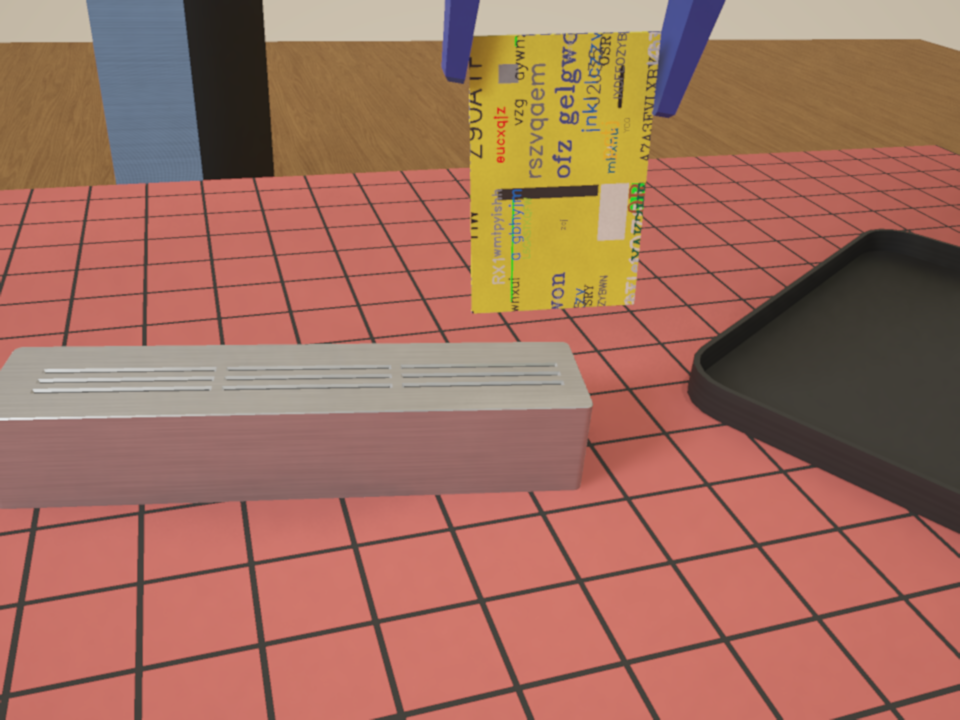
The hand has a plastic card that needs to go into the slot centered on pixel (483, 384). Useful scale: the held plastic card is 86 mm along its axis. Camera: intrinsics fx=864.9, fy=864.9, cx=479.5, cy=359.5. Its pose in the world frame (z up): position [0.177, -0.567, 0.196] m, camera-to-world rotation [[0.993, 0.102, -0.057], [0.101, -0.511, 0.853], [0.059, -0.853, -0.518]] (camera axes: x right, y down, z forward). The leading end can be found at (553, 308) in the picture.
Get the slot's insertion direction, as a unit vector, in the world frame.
[0.00, 0.00, -1.00]

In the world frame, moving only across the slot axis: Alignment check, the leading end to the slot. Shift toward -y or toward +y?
-y

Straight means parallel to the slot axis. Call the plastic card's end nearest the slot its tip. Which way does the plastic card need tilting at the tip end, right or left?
Left

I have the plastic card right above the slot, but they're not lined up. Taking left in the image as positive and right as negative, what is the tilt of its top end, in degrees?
3.5°

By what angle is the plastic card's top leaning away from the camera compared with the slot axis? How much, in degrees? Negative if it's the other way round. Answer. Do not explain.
0.0

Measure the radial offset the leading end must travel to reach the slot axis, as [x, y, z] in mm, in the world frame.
[-20.7, -5.4, 0.0]

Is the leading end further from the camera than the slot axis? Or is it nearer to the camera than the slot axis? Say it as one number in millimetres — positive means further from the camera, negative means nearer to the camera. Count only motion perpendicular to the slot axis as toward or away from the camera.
5.1

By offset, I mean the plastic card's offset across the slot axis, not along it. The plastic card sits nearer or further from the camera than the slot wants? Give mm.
Further, 5.1 mm.

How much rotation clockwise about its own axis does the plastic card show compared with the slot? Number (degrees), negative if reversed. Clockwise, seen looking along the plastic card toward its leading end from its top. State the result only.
0.2
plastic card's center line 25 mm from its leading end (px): (556, 237)
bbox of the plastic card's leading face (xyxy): [475, 303, 629, 313]
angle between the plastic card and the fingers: 11.0°
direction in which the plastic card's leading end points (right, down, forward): [0.00, 0.86, 0.51]

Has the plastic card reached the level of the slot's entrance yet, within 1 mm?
no
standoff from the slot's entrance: 28.6 mm
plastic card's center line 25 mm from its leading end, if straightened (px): (561, 238)
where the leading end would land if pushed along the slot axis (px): (544, 381)
